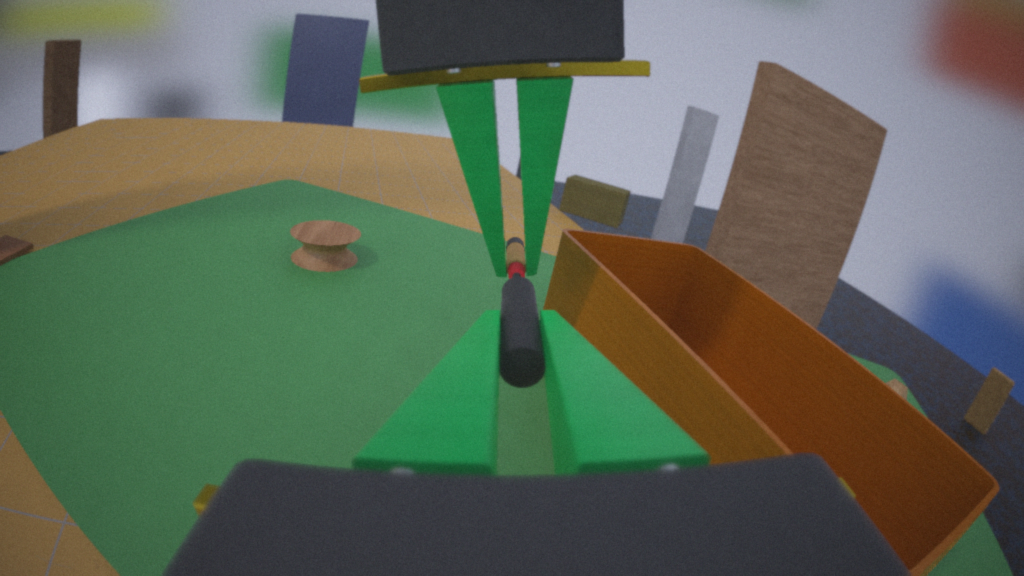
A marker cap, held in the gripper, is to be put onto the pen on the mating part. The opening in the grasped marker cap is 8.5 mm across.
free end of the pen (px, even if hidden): (516, 281)
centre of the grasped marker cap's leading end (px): (518, 291)
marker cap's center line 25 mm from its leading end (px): (519, 320)
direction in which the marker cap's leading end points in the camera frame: [-0.01, -0.34, 0.94]
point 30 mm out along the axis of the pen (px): (518, 310)
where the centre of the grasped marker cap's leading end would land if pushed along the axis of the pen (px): (517, 273)
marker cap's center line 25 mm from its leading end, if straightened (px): (519, 320)
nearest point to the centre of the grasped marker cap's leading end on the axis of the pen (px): (517, 300)
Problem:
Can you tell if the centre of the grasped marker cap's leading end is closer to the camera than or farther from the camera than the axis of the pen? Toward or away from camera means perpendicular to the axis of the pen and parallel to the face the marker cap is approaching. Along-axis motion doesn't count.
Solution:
closer
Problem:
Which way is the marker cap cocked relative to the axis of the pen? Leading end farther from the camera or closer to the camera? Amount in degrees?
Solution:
0°
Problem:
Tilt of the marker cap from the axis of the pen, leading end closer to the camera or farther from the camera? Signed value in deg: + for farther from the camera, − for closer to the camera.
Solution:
0
